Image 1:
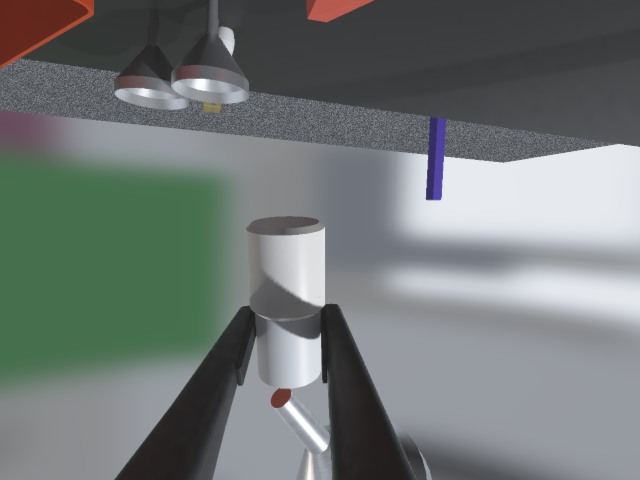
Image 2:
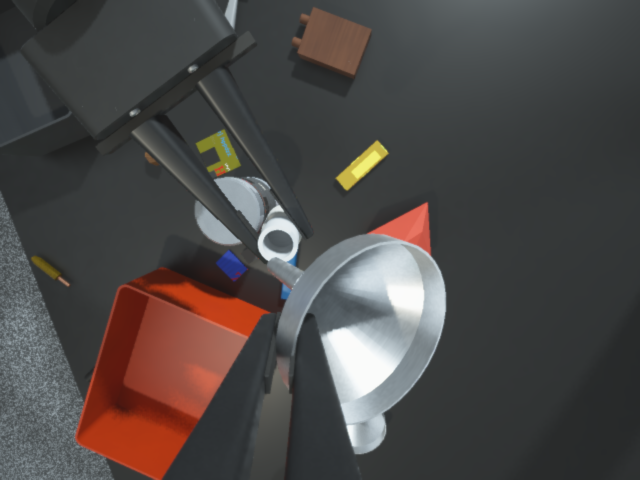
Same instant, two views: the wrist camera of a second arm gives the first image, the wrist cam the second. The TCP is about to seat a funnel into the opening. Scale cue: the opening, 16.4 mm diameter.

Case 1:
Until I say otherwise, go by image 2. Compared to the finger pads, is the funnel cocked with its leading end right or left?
Left
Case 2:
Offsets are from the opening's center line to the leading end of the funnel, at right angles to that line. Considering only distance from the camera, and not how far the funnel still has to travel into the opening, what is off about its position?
It is too far from the camera
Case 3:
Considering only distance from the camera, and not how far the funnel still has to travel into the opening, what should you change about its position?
Move it closer to the camera
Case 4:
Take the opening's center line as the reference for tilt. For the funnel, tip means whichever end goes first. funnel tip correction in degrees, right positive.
29
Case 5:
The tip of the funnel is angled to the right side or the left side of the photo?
It is angled to the left side.
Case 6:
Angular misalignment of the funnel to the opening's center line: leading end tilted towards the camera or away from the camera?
Away
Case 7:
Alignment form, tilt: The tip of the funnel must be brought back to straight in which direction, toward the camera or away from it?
The tip must be brought back 11° toward the camera.
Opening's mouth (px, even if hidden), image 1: [289, 369]
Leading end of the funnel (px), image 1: [280, 397]
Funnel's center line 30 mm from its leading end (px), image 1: [317, 440]
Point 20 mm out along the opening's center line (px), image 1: [291, 421]
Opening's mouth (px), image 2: [278, 244]
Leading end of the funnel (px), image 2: [274, 265]
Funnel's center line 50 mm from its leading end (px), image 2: [330, 303]
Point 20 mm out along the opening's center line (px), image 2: [274, 257]
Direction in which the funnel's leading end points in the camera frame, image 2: [-0.53, -0.24, 0.82]
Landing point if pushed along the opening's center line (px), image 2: [277, 255]
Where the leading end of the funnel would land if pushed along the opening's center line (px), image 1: [279, 361]
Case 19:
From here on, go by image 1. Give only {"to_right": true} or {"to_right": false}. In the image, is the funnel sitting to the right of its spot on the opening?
{"to_right": false}
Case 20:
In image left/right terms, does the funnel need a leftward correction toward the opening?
No
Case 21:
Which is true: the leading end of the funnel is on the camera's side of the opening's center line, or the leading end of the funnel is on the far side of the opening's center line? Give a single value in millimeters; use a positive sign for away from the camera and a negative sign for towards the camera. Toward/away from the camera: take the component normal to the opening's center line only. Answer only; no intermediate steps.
+5.3
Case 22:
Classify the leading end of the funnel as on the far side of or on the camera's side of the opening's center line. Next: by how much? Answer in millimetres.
Far side, 5.3 mm
